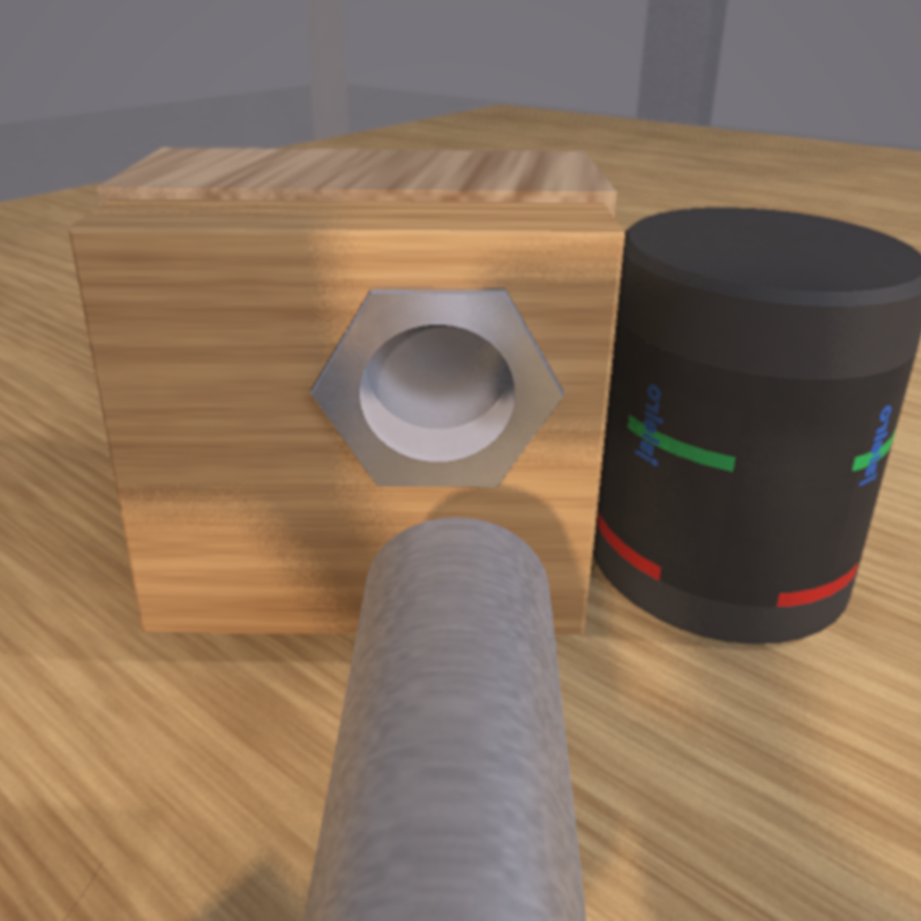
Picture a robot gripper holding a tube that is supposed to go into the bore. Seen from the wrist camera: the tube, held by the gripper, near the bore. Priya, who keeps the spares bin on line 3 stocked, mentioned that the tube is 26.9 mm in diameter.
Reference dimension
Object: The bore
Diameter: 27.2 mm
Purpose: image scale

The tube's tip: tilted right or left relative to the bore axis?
Right
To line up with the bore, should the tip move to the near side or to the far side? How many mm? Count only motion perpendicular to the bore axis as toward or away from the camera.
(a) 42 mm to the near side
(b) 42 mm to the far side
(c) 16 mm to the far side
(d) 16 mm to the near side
d
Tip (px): [457, 592]
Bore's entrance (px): [437, 395]
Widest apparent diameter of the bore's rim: 155 px
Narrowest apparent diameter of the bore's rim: 136 px
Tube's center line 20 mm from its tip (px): [453, 703]
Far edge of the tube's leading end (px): [457, 661]
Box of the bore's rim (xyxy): [360, 324, 514, 461]
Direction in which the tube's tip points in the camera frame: [0.04, -0.41, 0.91]
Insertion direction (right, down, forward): [0.00, -0.41, 0.91]
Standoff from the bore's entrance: 32 mm
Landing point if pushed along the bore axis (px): [454, 471]
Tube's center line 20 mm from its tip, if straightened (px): [459, 703]
